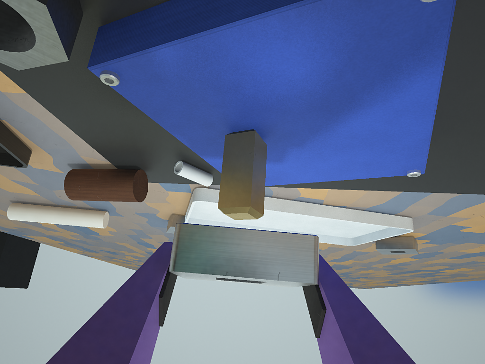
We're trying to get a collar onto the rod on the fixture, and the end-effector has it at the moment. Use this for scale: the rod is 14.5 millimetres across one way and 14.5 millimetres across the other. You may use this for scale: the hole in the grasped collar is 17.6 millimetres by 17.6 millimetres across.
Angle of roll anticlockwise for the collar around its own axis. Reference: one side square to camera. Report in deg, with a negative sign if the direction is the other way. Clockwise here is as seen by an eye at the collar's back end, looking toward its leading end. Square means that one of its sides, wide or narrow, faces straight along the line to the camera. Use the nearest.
-3.1

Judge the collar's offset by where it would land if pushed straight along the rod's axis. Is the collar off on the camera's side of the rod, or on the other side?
the camera's side

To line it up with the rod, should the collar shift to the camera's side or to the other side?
the other side

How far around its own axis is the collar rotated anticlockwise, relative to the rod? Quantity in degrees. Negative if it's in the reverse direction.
-27.8

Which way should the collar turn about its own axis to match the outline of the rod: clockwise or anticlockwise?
anticlockwise
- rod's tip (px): (240, 216)
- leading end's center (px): (243, 240)
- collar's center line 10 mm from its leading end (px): (241, 267)
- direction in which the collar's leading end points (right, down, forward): [0.08, -0.94, 0.33]
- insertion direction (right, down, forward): [0.08, -0.94, 0.34]

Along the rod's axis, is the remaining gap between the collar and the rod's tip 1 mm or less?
no
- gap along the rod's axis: 11.1 mm
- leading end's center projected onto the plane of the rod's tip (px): (245, 211)
